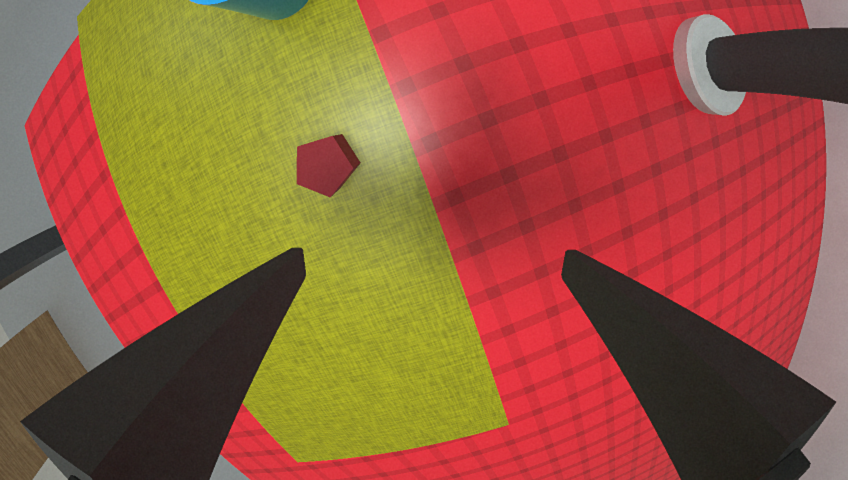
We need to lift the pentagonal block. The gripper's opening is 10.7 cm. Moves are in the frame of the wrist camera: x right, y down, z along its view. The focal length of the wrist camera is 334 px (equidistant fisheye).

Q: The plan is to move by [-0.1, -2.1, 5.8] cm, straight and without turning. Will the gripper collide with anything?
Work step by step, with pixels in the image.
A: Path of the gripper's tip: [436, 263] to [431, 218]
Height above the table: 10.9 cm to 4.8 cm
Nothing is in the way.
Answer: No.

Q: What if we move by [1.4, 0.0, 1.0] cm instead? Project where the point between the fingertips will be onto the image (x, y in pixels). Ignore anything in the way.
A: [468, 261]

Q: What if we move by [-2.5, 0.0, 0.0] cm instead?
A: [374, 263]

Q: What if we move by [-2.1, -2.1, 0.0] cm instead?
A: [383, 209]

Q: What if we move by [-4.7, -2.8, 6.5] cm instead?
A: [353, 209]

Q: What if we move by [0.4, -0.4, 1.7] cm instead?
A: [443, 250]

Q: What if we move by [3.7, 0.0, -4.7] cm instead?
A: [578, 274]

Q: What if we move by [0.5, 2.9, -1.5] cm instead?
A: [452, 347]

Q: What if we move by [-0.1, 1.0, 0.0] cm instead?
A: [434, 288]
